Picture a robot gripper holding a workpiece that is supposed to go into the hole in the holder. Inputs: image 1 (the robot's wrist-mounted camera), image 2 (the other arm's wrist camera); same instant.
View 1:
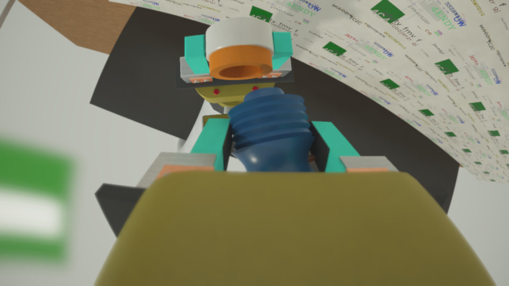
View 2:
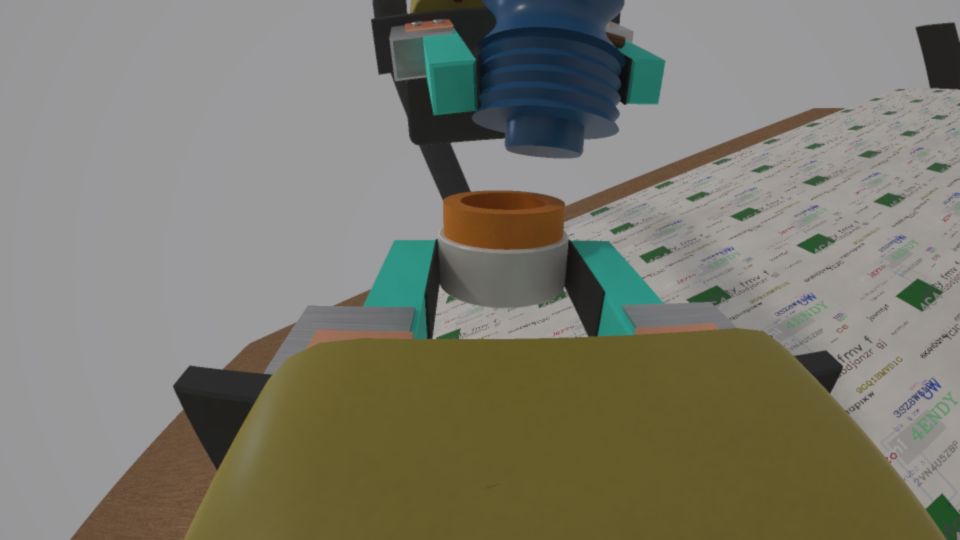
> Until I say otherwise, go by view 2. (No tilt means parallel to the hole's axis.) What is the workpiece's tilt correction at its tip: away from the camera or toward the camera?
The tip needs 12° away from the camera.
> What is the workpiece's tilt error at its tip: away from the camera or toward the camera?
The tip is off by 12° toward the camera.
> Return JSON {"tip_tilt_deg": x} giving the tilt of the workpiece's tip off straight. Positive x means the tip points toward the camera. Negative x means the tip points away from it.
{"tip_tilt_deg": 12}
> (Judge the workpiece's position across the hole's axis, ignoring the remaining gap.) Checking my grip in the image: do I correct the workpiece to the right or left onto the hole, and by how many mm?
Left, 10 mm
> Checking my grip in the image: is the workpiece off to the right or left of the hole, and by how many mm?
Right, 10 mm
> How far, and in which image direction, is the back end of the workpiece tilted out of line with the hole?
3° to the right
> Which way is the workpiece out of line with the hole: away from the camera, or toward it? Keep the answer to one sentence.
It is out of line away from the camera.
